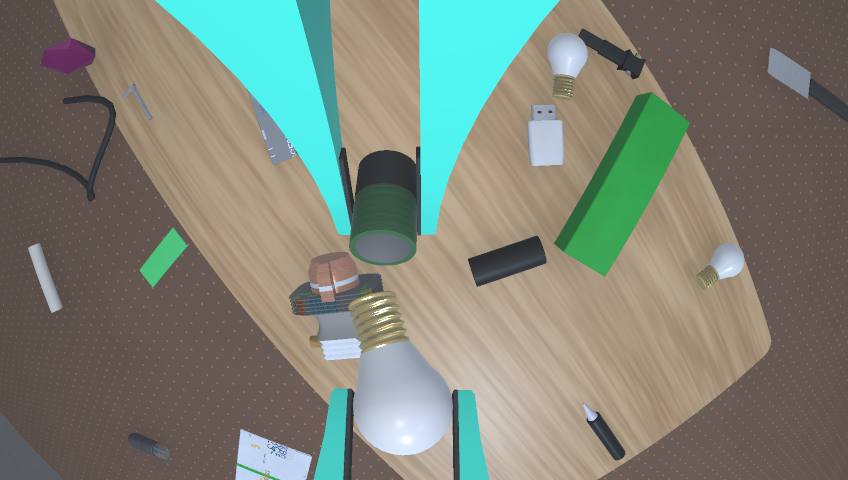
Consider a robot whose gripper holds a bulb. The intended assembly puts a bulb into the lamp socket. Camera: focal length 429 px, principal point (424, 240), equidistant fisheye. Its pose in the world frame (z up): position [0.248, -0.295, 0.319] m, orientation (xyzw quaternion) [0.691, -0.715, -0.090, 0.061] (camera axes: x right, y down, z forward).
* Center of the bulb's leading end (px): (371, 299)
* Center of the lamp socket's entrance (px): (382, 248)
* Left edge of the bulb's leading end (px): (347, 305)
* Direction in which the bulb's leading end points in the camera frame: [-0.29, -0.90, 0.33]
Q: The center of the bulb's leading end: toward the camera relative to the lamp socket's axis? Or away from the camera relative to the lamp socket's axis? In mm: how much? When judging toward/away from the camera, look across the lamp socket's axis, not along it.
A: Away, 7.8 mm
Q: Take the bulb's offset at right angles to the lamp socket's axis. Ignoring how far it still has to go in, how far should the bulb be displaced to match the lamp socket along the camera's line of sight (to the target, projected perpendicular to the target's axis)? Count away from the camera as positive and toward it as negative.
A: -7.8 mm
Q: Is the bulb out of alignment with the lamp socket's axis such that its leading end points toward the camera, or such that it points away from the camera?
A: Toward
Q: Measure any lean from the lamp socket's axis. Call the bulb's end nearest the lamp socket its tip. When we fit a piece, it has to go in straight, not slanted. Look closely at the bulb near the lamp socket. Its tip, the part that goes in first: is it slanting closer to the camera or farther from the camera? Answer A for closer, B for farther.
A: A
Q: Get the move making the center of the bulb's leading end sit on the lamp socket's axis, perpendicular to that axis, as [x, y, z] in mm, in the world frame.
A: [5.2, -3.5, 5.1]
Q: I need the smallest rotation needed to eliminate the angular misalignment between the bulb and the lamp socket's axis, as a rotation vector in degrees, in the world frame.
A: [-12, 13, -12]
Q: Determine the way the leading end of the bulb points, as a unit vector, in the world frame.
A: [0.82, 0.28, -0.50]
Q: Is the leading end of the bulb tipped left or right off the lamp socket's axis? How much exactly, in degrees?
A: Left, 18 deg
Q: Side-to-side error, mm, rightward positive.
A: -2.1 mm
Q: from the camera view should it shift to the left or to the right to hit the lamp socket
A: to the right
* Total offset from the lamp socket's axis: 8.1 mm
